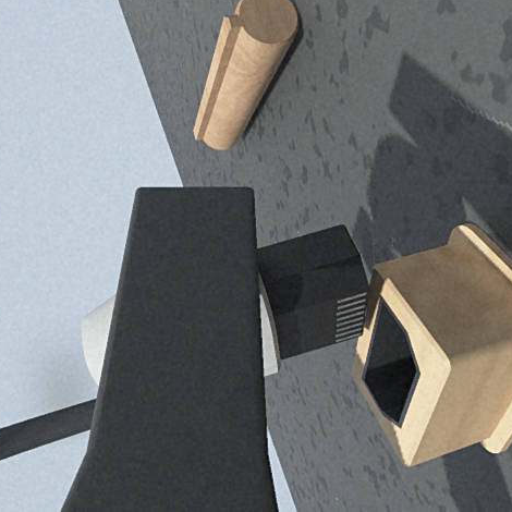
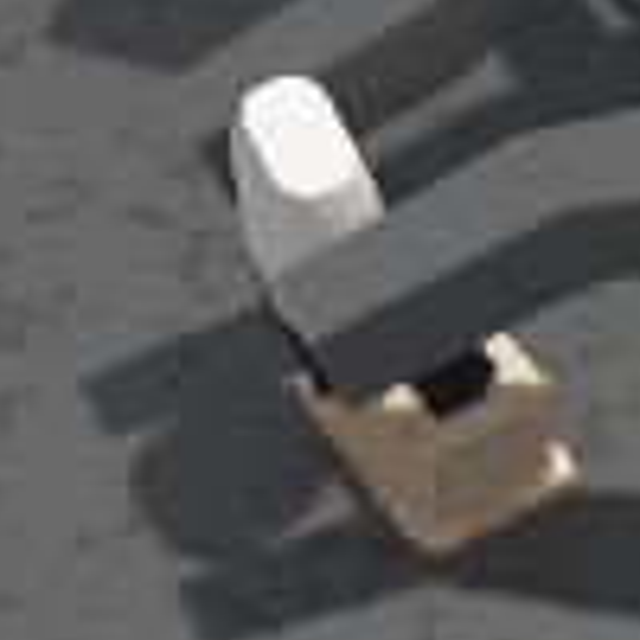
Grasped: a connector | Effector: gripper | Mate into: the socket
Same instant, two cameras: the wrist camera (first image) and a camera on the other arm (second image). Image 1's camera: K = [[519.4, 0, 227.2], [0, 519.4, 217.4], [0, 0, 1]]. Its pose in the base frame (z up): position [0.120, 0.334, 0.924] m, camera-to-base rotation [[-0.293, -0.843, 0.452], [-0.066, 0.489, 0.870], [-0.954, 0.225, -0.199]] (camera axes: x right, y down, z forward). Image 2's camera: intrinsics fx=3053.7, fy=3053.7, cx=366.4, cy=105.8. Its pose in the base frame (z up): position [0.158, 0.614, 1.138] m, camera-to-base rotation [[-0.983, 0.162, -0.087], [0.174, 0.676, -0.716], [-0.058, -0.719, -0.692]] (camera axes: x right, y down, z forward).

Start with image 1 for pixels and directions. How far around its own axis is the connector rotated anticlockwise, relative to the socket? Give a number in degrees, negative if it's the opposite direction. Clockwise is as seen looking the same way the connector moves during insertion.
-8

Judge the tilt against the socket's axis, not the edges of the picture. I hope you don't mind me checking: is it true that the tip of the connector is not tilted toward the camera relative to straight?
No

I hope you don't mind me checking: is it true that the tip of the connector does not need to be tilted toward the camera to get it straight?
Yes
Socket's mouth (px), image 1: (389,370)
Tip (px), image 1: (354,287)
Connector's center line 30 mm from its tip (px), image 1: (131,353)
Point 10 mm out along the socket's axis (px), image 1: (318,392)
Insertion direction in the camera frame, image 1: [0.95, -0.23, 0.20]
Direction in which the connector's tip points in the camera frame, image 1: [0.96, -0.27, 0.05]
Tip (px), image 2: (323,325)
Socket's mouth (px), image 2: (429,347)
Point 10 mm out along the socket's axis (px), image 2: (425,283)
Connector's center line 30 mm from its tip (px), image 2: (302,159)
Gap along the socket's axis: 0.16 cm
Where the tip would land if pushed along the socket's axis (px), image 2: (324,335)
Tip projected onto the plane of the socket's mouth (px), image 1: (365,284)
